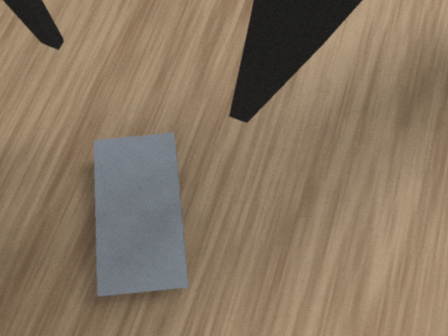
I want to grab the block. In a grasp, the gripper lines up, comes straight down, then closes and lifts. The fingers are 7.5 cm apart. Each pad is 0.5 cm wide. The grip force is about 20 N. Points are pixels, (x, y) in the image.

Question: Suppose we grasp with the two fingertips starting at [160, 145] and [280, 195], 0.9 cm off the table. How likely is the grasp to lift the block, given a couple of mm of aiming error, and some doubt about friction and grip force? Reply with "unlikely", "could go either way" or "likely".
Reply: unlikely
